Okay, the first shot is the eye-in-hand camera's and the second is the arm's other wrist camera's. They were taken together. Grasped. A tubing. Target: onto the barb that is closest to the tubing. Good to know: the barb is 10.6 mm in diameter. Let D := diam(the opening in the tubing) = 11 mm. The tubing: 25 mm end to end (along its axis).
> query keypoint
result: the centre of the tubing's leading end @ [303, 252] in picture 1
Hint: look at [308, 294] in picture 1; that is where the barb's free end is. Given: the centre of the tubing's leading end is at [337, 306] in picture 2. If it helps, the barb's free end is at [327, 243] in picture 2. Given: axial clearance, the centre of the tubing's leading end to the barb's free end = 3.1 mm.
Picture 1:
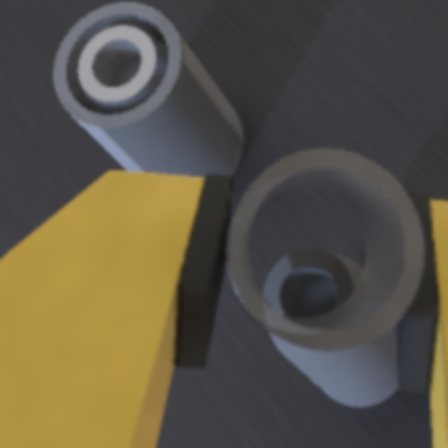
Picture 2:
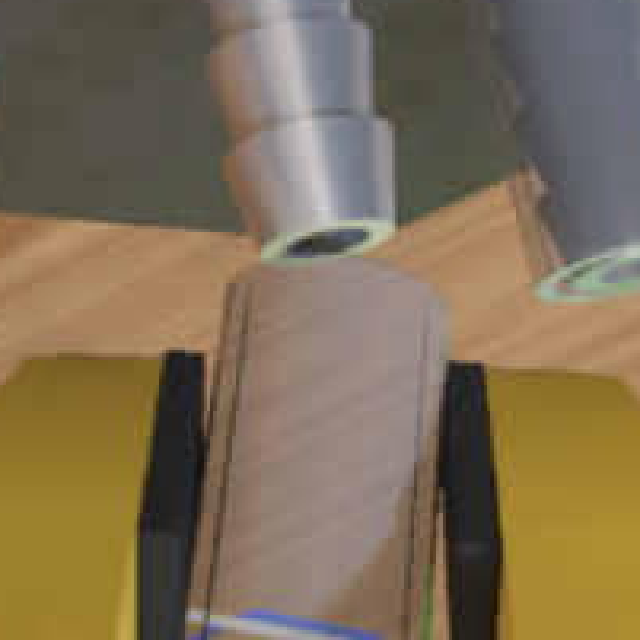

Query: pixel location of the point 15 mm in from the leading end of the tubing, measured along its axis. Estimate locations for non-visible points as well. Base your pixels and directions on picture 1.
[315, 249]
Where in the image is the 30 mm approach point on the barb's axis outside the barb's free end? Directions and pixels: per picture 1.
[217, 190]
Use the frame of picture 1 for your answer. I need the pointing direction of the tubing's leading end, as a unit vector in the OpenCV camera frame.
[-0.03, 0.29, 0.96]
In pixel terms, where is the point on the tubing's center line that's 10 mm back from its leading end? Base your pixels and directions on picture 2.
[321, 467]
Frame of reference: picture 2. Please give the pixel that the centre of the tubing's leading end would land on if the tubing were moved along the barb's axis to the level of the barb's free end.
[327, 256]
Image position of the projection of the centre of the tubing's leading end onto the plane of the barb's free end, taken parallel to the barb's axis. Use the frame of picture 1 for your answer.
[310, 261]
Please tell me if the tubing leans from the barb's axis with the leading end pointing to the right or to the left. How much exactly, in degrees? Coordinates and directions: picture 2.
16 degrees right
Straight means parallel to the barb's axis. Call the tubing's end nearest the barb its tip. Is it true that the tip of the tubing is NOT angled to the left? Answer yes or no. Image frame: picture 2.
yes
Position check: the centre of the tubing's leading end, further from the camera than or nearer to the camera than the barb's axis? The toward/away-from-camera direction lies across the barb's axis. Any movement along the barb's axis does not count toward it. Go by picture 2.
further
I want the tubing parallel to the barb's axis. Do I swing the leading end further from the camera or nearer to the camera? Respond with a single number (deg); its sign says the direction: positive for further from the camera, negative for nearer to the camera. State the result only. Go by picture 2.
-15
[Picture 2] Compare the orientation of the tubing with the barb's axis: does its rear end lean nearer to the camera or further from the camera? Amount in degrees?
15 degrees nearer
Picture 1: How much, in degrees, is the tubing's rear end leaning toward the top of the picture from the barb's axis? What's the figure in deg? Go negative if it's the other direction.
-15
